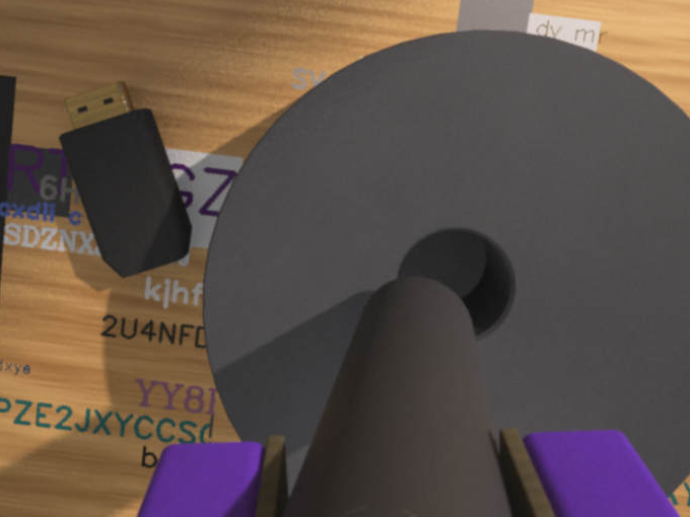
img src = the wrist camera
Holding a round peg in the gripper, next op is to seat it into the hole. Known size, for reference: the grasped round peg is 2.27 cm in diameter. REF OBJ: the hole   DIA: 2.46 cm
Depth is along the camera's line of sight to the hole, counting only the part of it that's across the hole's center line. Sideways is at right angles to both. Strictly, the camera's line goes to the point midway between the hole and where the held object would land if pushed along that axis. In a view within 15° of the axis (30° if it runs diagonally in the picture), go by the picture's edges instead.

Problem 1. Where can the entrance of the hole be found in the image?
(454, 287)

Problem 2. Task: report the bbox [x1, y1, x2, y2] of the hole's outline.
[396, 230, 511, 342]

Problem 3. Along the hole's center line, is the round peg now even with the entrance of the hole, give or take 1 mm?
No

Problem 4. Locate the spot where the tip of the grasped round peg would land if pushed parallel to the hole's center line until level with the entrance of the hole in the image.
(410, 316)

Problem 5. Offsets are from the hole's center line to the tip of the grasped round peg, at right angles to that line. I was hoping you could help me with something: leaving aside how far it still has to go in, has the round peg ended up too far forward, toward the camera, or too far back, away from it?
back

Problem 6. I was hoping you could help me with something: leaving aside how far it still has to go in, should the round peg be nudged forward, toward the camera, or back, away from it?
forward

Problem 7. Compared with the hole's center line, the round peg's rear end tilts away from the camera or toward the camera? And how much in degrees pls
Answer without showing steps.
Toward, 7.9 deg

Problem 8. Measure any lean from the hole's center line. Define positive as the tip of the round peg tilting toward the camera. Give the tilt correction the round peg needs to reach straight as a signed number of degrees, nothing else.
7.9

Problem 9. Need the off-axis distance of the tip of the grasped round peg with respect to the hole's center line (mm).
11.3 mm
